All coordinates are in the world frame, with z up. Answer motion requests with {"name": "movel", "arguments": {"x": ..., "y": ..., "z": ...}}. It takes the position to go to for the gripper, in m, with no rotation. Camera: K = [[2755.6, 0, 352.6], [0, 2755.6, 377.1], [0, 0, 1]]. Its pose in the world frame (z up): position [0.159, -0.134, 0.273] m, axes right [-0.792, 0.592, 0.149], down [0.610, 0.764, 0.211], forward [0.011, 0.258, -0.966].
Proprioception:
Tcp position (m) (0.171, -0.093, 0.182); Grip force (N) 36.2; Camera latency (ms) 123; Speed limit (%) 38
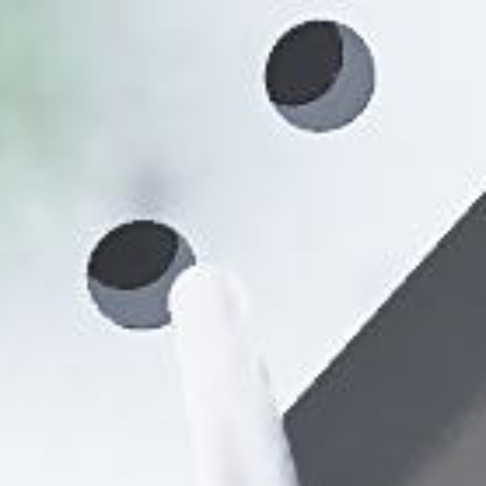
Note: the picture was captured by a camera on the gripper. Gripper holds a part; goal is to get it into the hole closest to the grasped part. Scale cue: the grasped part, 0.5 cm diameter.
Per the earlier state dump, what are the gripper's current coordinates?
(0.171, -0.093, 0.182)

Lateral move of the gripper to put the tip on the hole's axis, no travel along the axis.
{"name": "movel", "arguments": {"x": 0.174, "y": -0.093, "z": 0.182}}

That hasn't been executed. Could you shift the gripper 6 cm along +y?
{"name": "movel", "arguments": {"x": 0.171, "y": -0.033, "z": 0.182}}
